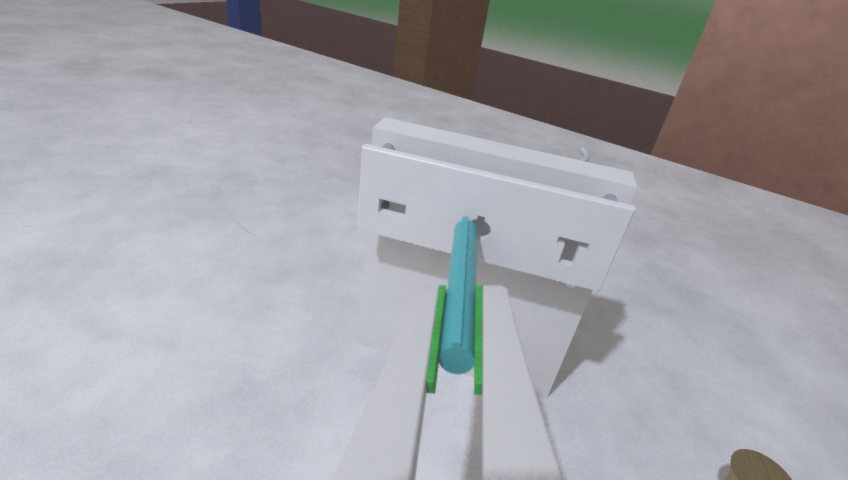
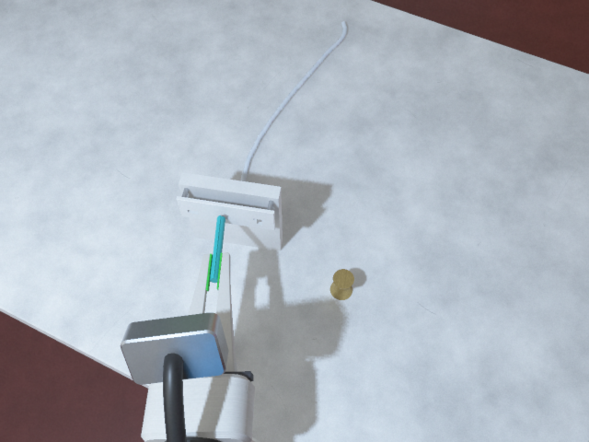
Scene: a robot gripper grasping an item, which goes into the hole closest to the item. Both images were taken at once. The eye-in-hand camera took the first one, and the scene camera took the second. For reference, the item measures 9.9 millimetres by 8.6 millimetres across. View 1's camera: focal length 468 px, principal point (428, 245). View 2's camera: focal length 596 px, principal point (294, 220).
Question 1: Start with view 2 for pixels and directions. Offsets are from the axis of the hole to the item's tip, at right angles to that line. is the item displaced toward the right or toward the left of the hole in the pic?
toward the left

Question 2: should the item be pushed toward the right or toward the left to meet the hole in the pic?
toward the right

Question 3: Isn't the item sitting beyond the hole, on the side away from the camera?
Yes

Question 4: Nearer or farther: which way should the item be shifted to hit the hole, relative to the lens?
Nearer

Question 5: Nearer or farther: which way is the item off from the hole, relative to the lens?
Farther

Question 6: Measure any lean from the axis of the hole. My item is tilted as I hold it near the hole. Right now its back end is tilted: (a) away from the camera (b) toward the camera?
b

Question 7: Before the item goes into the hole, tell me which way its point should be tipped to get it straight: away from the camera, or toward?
Toward

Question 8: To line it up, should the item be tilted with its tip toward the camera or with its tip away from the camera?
Tilt it 6° with its tip toward the camera.

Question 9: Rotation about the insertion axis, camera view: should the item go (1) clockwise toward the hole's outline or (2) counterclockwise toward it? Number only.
1

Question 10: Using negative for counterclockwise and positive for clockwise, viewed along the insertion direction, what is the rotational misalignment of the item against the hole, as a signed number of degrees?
-12°

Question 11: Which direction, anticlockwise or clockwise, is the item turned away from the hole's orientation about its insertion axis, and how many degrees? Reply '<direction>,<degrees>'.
anticlockwise,12

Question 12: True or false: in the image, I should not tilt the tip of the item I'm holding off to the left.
True
